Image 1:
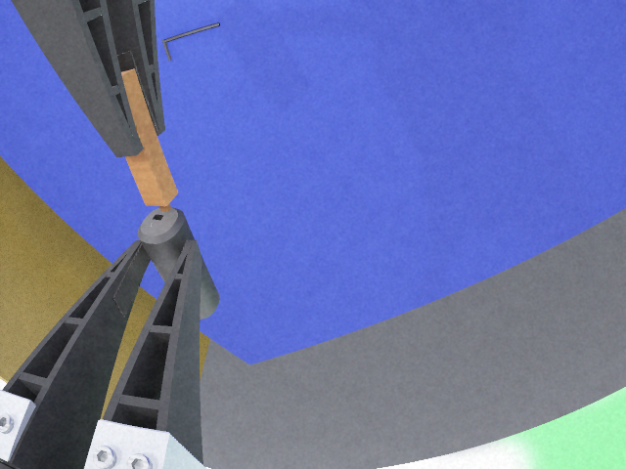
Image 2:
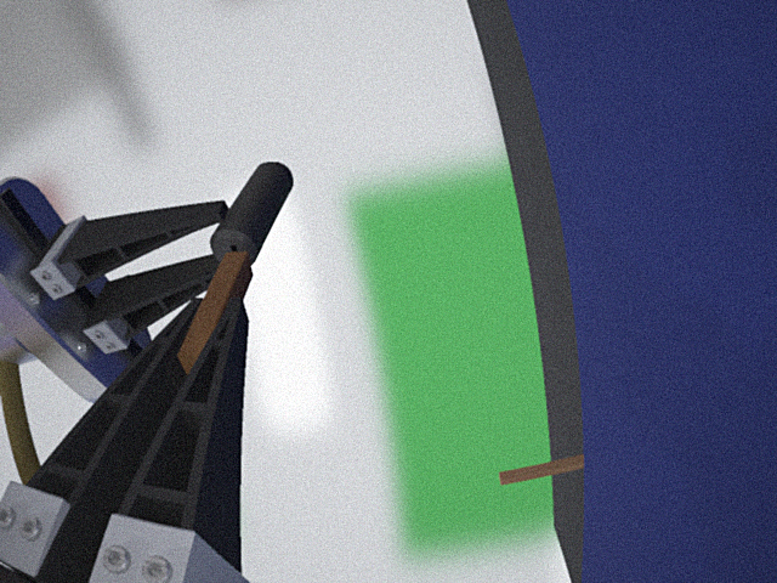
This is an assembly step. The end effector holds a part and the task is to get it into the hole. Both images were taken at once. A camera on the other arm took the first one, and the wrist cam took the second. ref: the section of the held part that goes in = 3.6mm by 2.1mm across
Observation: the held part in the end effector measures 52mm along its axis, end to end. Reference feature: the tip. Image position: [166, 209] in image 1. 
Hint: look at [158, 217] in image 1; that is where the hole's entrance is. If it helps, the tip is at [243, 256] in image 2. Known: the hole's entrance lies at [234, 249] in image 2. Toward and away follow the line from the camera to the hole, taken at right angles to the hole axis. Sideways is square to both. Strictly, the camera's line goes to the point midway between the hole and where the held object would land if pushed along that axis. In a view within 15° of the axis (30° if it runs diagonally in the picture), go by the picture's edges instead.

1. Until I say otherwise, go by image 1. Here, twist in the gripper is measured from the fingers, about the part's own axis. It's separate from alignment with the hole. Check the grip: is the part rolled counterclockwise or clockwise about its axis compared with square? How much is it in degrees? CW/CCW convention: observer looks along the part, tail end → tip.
Hard to tell from this view: somewhere between 16 degrees clockwise and 25 degrees counterclockwise. I'd look again from closer, or from another side.
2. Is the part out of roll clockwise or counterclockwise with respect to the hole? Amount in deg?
Hard to tell from this view: probably between 6 degrees clockwise and 34 degrees counterclockwise. A closer look or another angle would help.
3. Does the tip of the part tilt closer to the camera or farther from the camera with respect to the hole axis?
Closer
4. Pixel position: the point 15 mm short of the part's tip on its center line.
[152, 175]
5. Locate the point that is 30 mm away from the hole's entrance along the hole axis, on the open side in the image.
[128, 149]
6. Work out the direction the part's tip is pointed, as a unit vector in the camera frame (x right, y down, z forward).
[0.11, 0.75, 0.65]
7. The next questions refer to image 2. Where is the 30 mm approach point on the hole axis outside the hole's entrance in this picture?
[202, 311]
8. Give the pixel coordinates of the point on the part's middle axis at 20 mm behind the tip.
[227, 292]
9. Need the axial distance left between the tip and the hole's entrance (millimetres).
0.9
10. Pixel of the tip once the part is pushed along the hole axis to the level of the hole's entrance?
[244, 254]
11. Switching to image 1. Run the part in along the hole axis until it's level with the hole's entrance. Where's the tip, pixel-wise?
[167, 211]
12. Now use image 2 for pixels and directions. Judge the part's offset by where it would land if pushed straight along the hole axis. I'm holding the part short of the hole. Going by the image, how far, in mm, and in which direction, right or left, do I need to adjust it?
4.0 mm, left
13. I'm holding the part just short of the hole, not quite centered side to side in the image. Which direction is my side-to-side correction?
Leftward.
